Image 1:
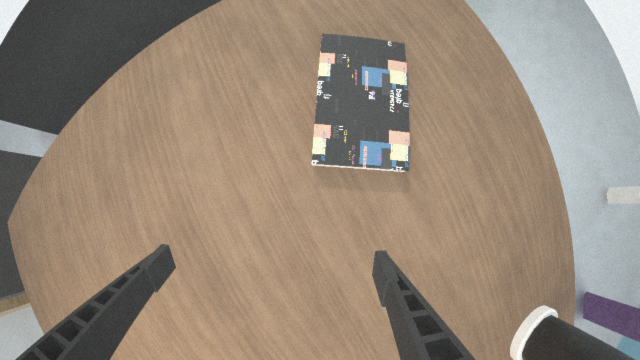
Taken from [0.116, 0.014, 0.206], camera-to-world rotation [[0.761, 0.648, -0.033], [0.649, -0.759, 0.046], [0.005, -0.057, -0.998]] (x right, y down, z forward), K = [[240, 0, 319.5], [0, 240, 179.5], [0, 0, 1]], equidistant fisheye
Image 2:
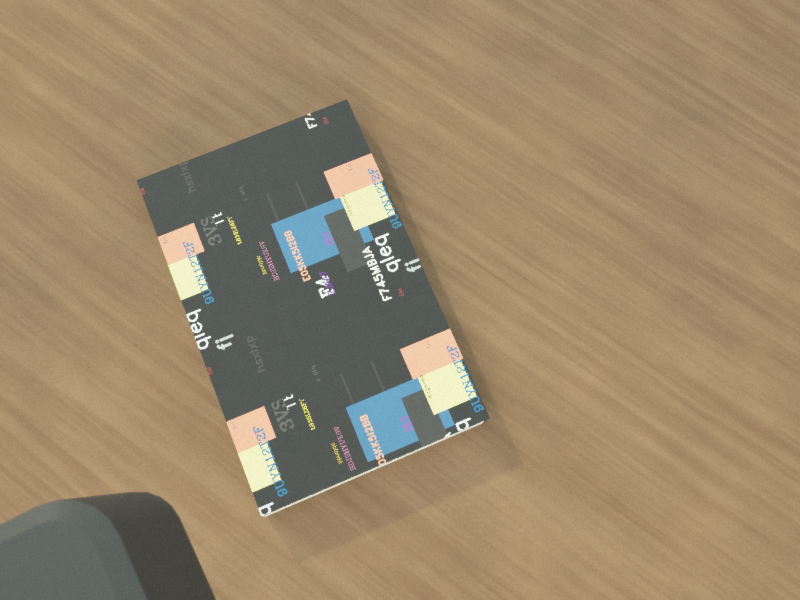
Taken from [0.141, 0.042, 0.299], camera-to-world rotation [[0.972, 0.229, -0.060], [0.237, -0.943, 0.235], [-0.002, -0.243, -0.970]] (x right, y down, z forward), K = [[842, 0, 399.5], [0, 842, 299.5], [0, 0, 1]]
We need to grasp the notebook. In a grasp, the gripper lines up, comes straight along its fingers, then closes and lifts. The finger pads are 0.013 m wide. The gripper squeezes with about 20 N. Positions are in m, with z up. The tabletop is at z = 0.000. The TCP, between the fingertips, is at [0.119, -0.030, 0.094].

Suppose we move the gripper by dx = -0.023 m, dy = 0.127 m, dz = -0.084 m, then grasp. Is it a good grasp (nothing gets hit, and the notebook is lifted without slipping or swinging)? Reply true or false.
true

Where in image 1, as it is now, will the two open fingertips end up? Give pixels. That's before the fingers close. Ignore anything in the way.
[302, 104] and [419, 107]

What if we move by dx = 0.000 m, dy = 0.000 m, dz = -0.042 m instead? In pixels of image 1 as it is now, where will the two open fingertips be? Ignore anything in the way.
[204, 242] and [358, 245]

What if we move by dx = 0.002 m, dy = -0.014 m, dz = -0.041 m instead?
[196, 257] and [347, 262]

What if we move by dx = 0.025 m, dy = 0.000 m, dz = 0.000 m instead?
[204, 288] and [406, 289]

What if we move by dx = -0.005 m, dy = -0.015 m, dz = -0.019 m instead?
[173, 259] and [342, 268]
